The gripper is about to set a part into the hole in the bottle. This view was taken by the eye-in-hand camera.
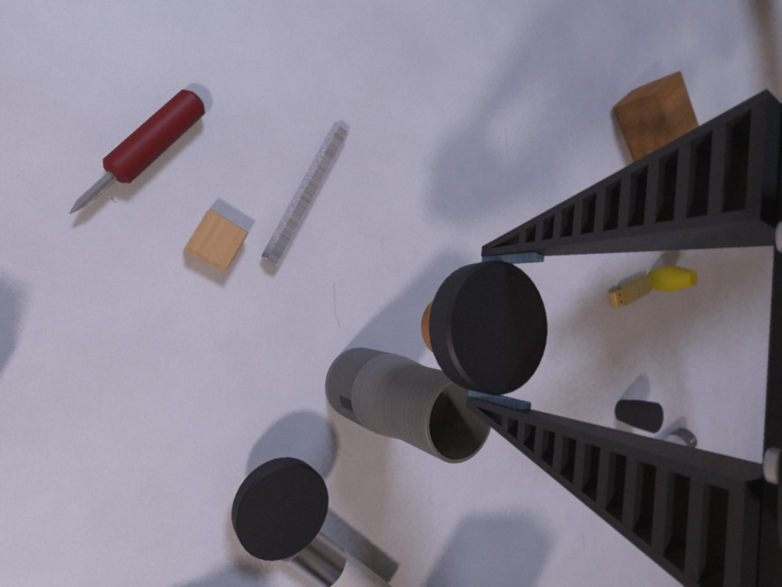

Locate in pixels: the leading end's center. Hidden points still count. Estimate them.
(446, 326)

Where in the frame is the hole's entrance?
(461, 419)

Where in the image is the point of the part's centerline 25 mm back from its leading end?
(498, 327)

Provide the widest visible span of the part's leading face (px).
62 px

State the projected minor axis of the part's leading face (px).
50 px

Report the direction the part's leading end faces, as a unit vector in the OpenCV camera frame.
[-0.49, 0.06, 0.87]

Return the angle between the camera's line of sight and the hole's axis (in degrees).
42 degrees

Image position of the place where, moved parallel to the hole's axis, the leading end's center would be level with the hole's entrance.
(439, 325)

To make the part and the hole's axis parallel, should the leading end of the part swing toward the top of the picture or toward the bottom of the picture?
Up

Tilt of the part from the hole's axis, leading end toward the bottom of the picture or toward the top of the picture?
Down

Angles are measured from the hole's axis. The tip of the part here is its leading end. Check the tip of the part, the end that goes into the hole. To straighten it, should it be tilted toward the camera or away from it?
Toward the camera

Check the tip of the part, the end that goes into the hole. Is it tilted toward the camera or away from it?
Away from it

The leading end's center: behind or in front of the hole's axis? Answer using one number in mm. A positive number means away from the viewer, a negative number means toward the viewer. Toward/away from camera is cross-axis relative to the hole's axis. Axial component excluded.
-18.3

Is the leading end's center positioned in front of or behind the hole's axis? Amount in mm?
In front, 18.3 mm

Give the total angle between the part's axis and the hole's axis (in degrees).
3 degrees
